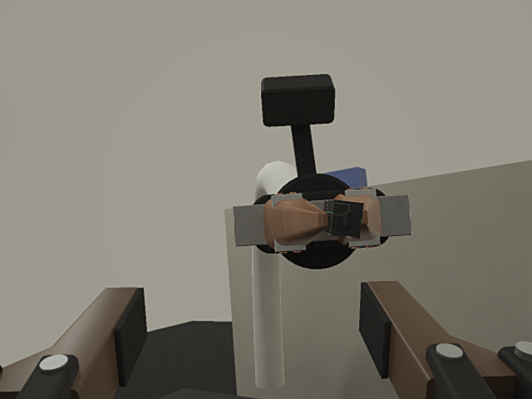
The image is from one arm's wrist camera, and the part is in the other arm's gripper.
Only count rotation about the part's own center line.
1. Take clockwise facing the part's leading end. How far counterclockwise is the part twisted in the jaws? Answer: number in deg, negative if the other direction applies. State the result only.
-11

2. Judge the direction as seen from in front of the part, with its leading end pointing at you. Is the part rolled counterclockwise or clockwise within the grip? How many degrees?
Clockwise, 11°

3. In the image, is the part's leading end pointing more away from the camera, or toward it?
Toward
